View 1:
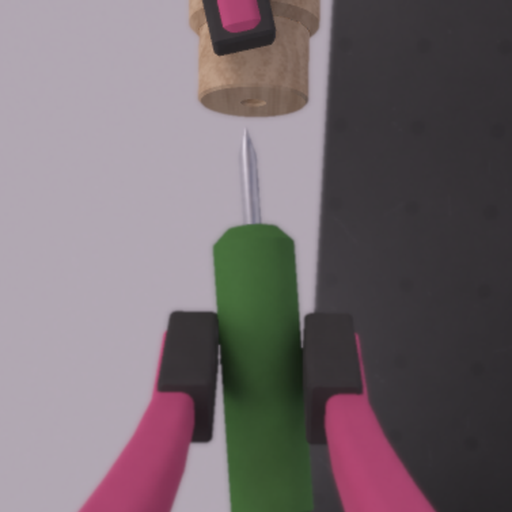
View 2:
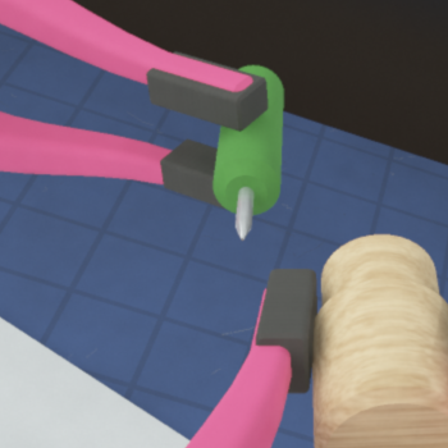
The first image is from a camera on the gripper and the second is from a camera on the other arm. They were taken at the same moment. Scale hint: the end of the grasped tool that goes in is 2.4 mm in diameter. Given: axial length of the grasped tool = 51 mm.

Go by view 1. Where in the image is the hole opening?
(253, 102)
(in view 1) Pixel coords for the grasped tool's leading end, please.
(245, 127)
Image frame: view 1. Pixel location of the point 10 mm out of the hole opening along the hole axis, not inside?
(252, 171)
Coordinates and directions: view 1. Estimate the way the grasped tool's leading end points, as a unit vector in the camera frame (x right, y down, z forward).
[-0.07, -1.00, 0.02]
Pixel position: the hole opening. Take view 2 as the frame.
(378, 278)
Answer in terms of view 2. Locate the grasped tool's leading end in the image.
(242, 239)
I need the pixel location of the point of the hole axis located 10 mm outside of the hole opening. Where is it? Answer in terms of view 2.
(374, 234)
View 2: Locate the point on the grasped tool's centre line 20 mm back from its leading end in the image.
(248, 170)
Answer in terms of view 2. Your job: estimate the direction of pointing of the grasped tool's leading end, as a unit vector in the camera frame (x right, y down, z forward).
[0.06, 0.61, -0.79]
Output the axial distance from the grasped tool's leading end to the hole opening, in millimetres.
8.8
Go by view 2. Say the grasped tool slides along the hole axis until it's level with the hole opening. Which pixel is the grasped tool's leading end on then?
(240, 278)
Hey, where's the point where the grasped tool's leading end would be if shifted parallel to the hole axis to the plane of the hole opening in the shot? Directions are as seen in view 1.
(246, 58)
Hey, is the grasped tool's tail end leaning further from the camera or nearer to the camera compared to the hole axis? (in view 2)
further
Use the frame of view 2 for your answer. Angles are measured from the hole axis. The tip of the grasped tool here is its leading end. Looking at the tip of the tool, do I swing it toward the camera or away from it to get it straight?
Away
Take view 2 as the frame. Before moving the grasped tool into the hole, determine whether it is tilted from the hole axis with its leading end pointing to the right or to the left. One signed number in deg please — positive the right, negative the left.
0
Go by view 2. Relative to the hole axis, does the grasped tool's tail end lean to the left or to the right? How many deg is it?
0°
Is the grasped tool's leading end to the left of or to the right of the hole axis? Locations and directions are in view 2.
left
